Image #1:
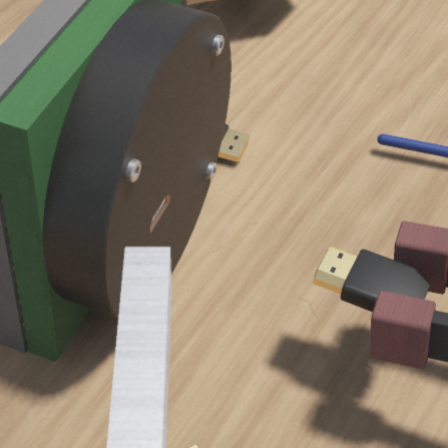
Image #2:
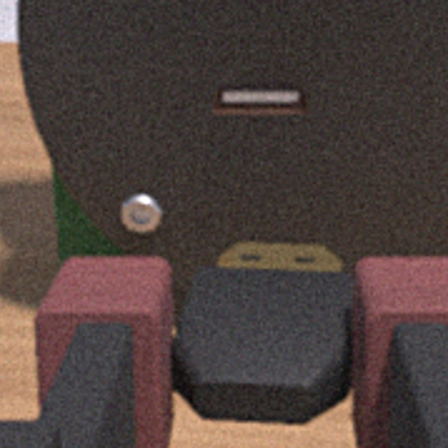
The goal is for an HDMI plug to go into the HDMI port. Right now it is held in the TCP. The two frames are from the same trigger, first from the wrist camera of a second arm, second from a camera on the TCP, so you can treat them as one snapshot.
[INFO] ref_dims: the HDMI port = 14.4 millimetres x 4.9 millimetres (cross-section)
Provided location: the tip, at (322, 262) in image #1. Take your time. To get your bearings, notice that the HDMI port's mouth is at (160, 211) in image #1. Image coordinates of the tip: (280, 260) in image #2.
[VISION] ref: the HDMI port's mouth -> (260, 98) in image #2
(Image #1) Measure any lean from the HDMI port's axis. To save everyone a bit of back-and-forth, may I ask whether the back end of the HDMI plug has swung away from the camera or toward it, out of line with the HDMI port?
Toward

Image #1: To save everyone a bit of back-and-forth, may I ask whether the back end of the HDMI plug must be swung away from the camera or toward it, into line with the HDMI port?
Away

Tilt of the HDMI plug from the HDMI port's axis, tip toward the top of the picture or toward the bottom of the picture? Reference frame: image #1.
Up

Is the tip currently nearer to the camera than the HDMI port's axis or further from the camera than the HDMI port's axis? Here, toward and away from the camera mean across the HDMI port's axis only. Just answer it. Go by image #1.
Further

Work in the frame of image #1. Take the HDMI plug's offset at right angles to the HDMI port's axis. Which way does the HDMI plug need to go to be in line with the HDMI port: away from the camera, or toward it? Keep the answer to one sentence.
It needs to go toward the camera.
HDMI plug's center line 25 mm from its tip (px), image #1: (402, 293)
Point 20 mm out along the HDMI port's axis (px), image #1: (221, 231)
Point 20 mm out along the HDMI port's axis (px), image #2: (256, 141)
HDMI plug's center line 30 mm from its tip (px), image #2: (255, 396)
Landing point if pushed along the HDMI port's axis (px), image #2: (284, 122)
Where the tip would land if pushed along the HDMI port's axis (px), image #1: (165, 212)
